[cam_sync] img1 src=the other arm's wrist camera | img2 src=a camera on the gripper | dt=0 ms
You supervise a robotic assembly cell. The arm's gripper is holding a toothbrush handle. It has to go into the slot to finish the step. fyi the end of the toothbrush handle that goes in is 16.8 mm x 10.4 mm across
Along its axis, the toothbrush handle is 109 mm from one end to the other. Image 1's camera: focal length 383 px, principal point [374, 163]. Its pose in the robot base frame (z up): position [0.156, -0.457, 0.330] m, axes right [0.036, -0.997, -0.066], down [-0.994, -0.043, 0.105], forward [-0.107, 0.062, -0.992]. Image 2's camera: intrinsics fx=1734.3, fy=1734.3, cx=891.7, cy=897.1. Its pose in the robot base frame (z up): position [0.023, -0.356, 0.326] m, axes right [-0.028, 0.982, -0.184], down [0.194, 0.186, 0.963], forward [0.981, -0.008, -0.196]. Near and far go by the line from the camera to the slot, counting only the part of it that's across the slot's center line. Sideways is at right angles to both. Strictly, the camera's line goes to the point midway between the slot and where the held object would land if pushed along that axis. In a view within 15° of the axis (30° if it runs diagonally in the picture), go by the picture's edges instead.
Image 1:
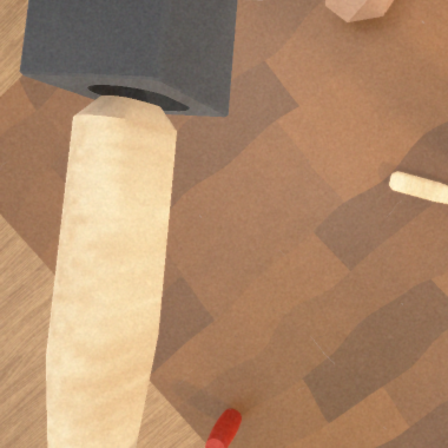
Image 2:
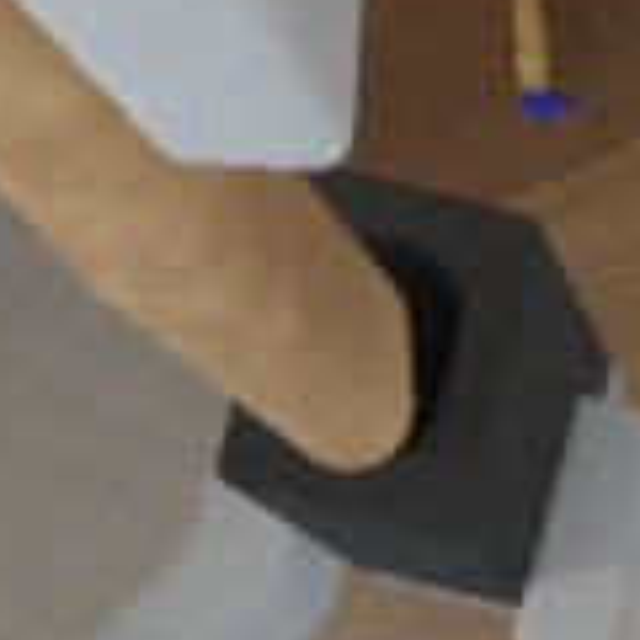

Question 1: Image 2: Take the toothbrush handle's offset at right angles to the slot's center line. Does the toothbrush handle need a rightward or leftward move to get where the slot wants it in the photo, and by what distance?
Rightward, 1 mm

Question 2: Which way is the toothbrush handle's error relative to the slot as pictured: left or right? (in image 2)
Left

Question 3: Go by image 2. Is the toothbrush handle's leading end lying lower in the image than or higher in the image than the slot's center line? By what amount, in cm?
Lower, 0.3 cm

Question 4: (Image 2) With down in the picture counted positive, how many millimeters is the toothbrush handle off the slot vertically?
3 mm

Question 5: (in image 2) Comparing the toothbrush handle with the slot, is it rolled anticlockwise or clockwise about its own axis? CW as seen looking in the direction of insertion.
Anticlockwise

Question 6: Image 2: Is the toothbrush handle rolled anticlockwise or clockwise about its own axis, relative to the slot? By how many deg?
Anticlockwise, 18 degrees
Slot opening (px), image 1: [143, 99]
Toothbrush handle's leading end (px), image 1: [131, 102]
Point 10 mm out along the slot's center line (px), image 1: [137, 152]
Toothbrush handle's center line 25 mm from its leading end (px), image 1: [117, 244]
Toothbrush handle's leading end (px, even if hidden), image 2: [361, 381]
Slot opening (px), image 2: [377, 348]
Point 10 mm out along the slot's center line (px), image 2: [338, 307]
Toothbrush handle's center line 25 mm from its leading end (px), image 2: [248, 270]
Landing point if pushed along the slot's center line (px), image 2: [366, 386]
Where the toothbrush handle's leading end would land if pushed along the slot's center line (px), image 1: [132, 95]
